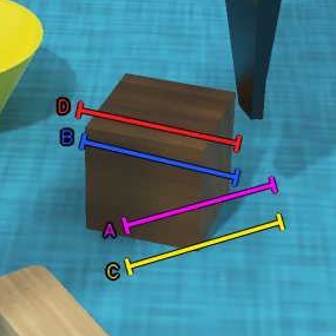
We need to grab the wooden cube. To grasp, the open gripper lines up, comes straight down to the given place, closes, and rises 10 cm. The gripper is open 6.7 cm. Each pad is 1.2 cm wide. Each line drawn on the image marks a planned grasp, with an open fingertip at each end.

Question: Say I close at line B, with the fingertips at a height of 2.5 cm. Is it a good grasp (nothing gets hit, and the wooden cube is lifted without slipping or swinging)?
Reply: Yes
